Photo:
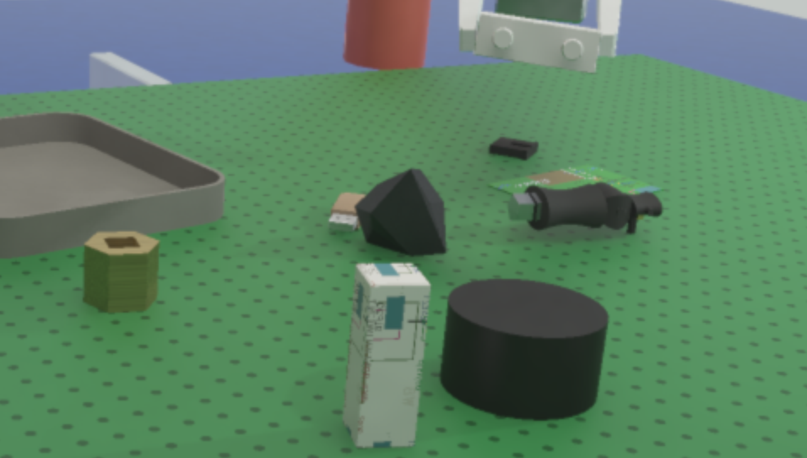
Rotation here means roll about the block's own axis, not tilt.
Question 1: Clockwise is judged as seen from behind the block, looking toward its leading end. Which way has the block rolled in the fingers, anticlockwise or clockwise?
anticlockwise
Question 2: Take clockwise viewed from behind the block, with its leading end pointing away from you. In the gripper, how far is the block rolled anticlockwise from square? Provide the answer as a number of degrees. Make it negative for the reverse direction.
7.0
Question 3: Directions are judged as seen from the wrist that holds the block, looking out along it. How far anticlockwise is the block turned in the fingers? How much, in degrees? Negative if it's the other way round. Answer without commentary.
7.0
